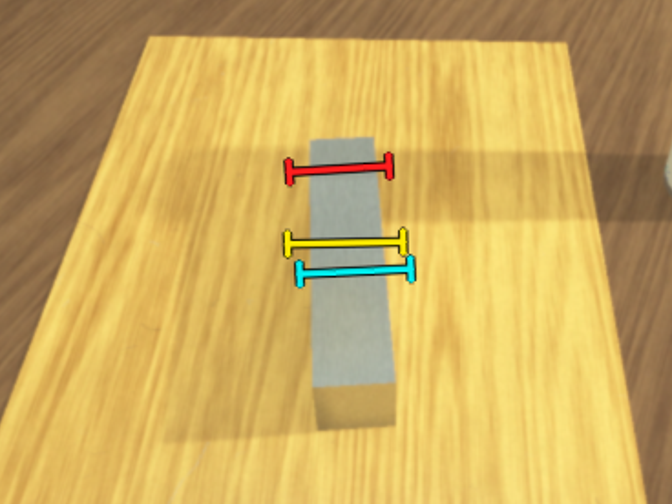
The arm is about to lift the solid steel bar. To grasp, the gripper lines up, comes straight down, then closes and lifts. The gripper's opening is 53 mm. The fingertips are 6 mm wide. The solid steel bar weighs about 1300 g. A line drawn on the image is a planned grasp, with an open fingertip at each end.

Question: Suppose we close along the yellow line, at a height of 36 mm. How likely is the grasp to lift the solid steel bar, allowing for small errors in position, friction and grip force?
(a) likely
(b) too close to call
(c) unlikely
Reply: c
